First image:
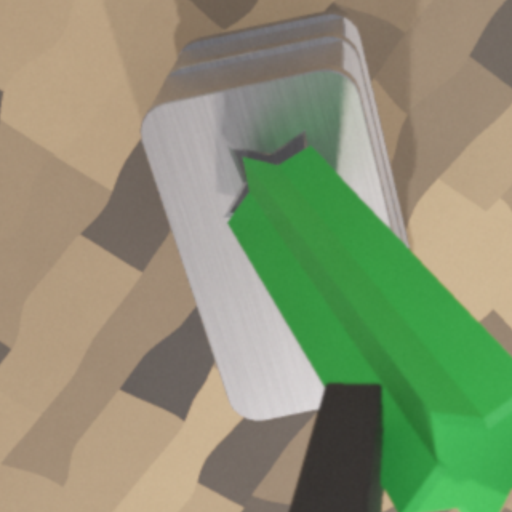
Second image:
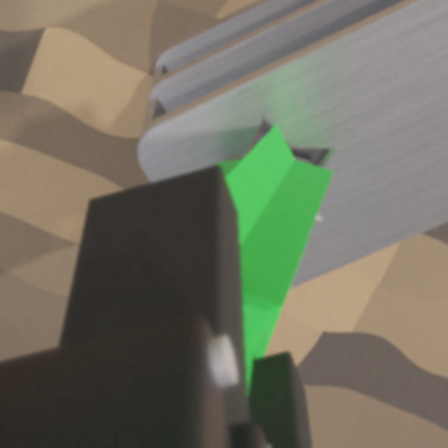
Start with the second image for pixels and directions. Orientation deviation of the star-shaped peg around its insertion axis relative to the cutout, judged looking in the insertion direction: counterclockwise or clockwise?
clockwise
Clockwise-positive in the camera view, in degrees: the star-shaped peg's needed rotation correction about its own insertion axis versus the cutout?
-11°
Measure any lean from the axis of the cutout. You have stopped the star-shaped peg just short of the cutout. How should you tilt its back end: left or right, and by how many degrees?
Right, 7°
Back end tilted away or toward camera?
toward
